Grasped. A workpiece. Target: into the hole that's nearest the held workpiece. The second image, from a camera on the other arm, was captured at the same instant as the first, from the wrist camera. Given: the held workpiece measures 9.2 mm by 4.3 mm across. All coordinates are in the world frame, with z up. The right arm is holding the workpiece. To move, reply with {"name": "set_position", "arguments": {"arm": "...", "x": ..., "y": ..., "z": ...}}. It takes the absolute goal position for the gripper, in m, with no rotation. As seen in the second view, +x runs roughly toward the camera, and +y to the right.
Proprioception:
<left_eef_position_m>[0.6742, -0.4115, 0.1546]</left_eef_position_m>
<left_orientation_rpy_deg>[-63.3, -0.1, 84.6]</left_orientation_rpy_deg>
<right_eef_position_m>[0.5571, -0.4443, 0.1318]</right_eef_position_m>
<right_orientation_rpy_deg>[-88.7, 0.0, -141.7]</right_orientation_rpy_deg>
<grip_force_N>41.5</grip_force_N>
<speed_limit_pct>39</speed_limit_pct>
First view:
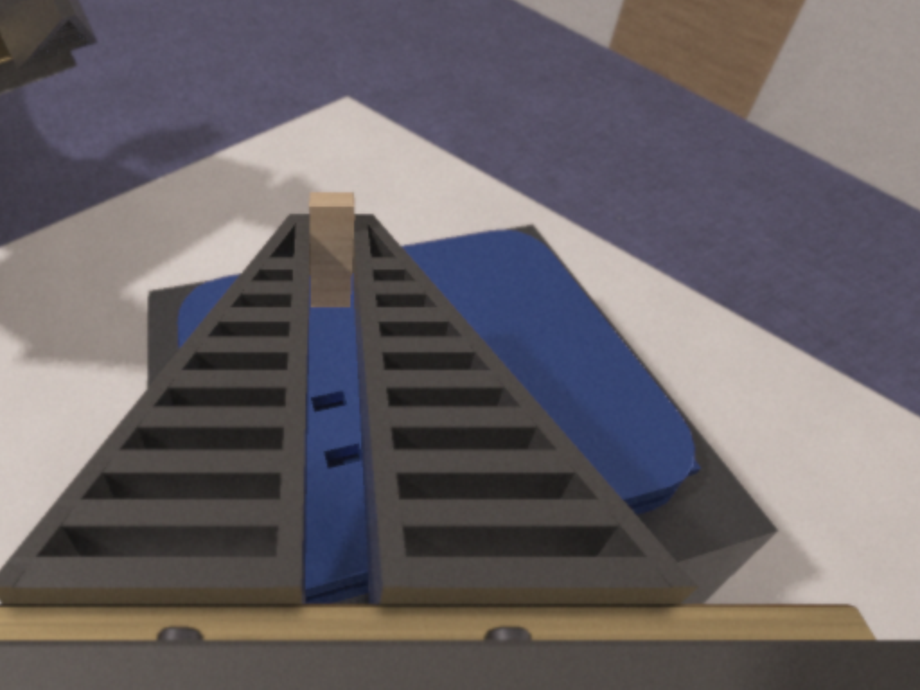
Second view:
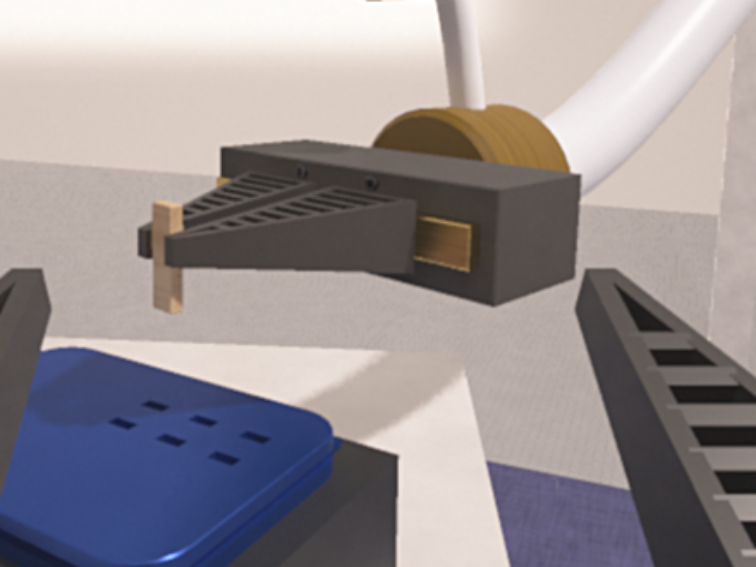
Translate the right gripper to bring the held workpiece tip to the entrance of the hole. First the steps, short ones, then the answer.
Now at [0.5571, -0.4443, 0.1318]
Move by [0.0000, 0.0000, -0.0416]
x: 0.5571 + 0.0000 = 0.5571
y: -0.4443 + 0.0000 = -0.4443
z: 0.1318 - 0.0416 = 0.0902
=> {"name": "set_position", "arguments": {"arm": "right", "x": 0.5571, "y": -0.4443, "z": 0.0902}}
